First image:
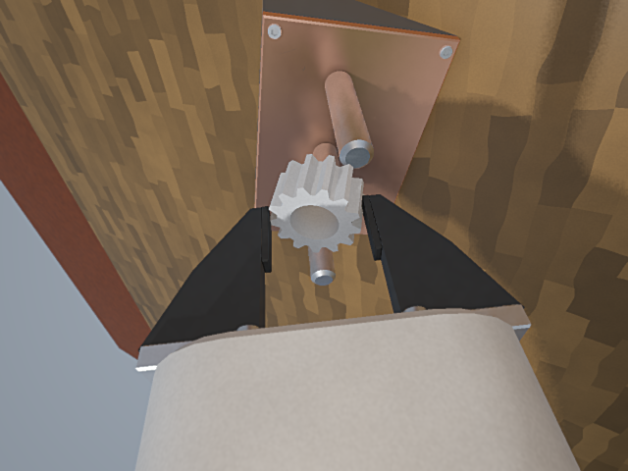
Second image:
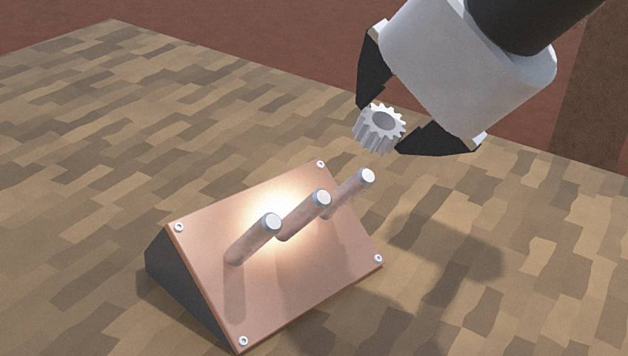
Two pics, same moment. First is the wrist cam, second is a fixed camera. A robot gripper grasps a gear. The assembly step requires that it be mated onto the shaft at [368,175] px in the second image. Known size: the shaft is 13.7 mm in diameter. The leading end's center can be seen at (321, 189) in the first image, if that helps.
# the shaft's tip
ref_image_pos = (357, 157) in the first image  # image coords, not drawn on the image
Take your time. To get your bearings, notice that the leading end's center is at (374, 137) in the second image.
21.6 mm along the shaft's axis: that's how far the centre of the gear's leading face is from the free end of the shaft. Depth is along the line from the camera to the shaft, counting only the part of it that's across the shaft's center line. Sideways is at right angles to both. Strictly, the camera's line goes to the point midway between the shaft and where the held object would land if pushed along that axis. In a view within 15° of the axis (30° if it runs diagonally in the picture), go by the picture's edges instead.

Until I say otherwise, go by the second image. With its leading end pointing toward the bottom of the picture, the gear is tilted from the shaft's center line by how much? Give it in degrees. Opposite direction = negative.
14
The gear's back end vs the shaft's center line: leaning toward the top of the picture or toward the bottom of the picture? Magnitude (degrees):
14° up
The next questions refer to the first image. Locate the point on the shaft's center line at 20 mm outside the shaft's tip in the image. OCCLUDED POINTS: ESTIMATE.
(366, 192)
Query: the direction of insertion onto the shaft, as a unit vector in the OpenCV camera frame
[-0.08, -0.74, 0.67]
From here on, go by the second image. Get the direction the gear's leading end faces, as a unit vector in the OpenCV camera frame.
[-0.30, 0.60, 0.74]
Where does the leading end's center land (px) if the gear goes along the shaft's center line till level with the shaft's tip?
(356, 153)
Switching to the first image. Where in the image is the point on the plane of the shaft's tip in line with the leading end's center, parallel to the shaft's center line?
(316, 151)
